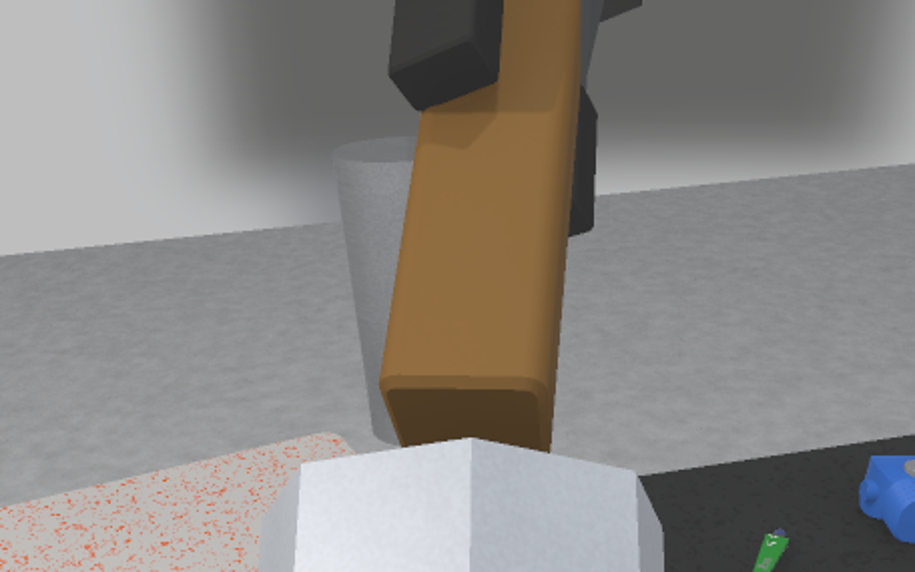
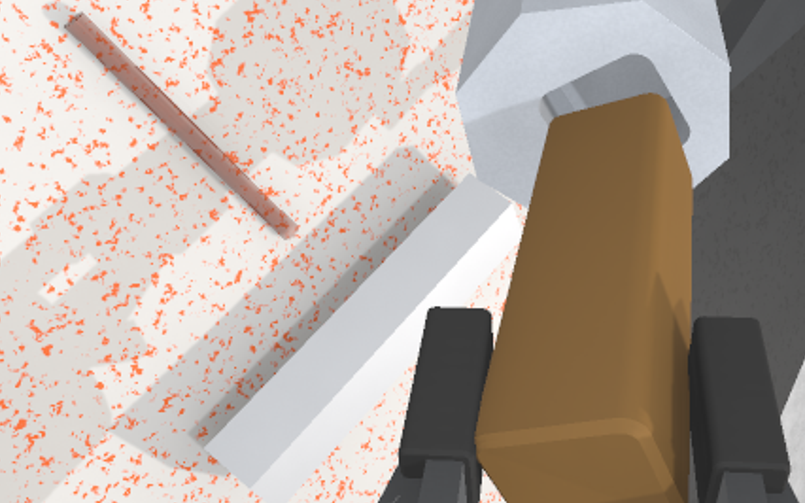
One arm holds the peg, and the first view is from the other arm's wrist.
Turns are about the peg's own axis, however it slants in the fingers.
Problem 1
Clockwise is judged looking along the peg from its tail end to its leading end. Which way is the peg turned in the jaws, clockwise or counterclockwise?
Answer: Counterclockwise
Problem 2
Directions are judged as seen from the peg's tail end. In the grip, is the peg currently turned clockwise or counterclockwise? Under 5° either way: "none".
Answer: Counterclockwise
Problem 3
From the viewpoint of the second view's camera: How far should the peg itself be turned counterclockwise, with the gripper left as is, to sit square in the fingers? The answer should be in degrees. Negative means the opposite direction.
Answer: -21.7
